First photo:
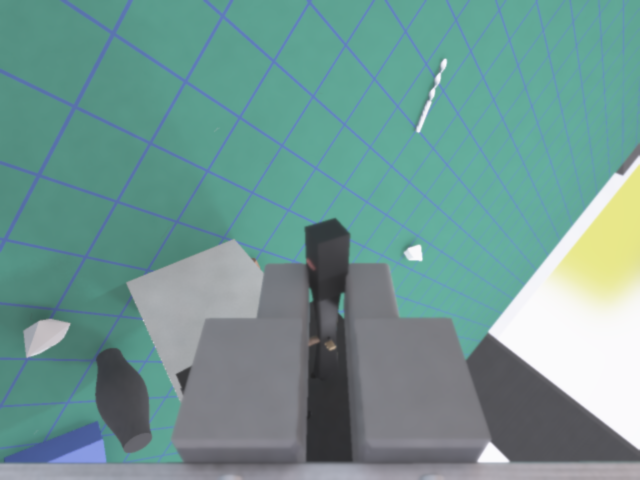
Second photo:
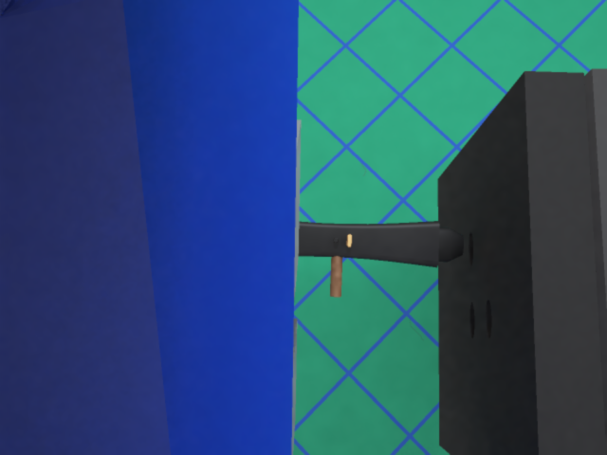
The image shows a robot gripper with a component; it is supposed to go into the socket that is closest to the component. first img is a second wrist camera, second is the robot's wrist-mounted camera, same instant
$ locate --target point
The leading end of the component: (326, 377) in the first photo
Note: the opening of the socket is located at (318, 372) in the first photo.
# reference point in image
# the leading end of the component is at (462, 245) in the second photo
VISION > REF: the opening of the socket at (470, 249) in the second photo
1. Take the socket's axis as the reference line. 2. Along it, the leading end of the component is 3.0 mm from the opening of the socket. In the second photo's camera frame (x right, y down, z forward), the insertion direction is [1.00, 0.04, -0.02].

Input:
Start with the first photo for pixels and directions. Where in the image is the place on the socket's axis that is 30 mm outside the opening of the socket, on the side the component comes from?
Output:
(318, 320)
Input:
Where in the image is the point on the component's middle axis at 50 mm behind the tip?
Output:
(326, 276)
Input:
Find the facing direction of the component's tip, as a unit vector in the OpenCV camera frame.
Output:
[0.01, 0.78, 0.62]
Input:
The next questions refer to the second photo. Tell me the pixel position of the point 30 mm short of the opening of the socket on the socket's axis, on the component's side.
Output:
(324, 243)
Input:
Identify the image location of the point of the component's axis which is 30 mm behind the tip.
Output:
(309, 239)
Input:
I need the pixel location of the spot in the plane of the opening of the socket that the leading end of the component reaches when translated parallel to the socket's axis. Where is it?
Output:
(477, 245)
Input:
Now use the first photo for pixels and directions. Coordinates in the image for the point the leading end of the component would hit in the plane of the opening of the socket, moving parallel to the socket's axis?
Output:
(326, 382)
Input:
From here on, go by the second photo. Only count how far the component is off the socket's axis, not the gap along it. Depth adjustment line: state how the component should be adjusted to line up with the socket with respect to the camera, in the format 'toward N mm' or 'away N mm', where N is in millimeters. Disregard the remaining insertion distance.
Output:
away 5 mm
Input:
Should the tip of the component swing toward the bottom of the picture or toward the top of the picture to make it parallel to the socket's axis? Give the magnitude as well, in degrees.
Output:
0 degrees
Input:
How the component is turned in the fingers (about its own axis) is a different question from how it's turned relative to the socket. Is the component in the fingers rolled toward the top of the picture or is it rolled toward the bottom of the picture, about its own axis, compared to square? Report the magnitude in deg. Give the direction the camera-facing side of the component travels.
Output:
Up, 26 degrees
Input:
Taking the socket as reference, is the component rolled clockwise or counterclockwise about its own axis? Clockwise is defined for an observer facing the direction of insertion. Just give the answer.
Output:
Clockwise
